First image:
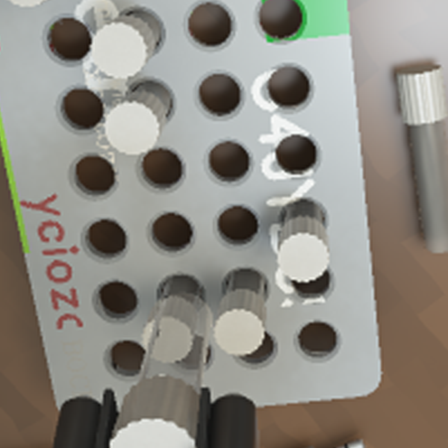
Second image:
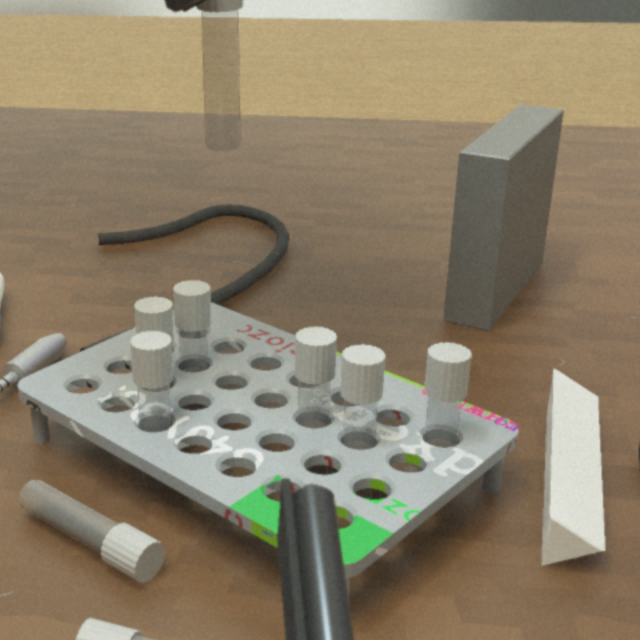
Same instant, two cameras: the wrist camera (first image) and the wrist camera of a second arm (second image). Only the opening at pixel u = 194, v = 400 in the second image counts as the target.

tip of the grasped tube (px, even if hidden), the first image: (184, 315)
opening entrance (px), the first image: (237, 227)
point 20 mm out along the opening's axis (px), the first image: (231, 256)
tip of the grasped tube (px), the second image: (223, 146)
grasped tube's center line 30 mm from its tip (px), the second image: (220, 24)
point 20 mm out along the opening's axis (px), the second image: (192, 338)
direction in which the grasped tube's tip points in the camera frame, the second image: [0.03, 0.87, 0.49]
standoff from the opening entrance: 77.4 mm
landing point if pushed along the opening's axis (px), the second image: (226, 410)
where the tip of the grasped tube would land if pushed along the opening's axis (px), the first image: (222, 184)
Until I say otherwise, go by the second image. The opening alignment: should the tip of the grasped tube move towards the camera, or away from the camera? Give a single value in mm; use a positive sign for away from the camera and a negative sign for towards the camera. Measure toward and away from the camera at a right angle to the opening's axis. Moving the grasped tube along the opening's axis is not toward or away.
6.2
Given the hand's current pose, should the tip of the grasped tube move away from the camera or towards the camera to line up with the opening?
away
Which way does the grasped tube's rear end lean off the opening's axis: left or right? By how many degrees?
left, 0.6 degrees
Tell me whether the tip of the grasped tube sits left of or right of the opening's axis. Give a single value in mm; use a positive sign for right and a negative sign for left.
9.2
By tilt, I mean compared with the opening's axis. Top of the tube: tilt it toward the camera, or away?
Away
